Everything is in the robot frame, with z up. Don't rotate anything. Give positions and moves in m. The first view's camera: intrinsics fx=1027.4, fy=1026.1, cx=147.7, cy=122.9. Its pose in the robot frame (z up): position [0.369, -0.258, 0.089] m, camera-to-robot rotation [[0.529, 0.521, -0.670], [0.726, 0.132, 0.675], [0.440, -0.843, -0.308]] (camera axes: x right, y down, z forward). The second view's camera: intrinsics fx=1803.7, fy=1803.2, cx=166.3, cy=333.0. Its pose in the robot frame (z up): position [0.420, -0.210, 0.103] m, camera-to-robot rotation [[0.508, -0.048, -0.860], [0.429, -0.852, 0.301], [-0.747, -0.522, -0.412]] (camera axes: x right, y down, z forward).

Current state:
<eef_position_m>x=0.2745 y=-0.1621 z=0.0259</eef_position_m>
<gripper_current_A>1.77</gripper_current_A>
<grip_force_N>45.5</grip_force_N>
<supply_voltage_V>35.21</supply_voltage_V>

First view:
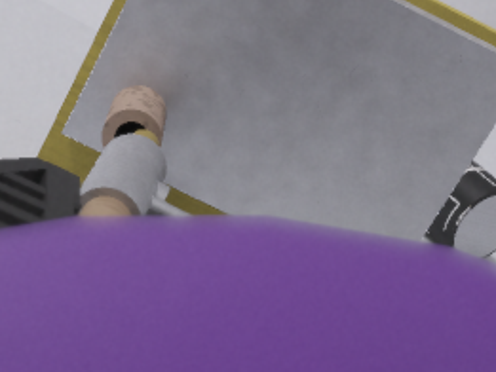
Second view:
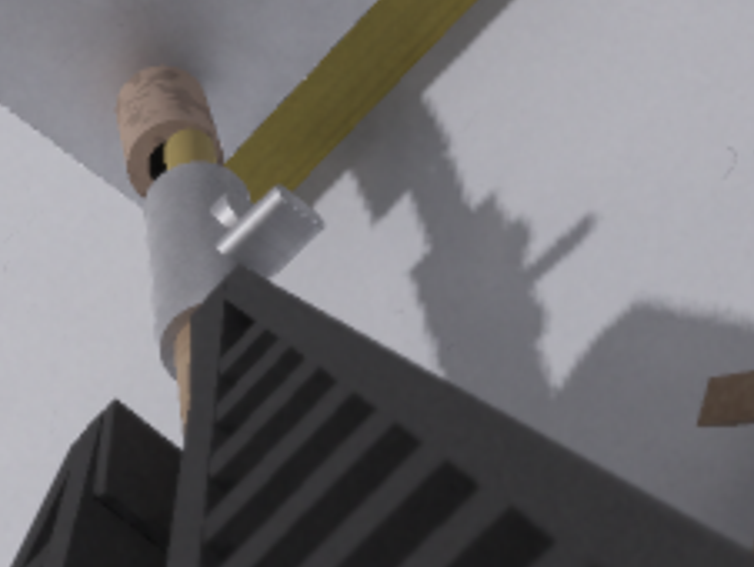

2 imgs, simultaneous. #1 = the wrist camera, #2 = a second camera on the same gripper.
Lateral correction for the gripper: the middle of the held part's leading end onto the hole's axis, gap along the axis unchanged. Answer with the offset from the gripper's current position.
x=-0.0017 y=-0.0019 z=-0.0001

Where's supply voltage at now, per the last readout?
35.21 V
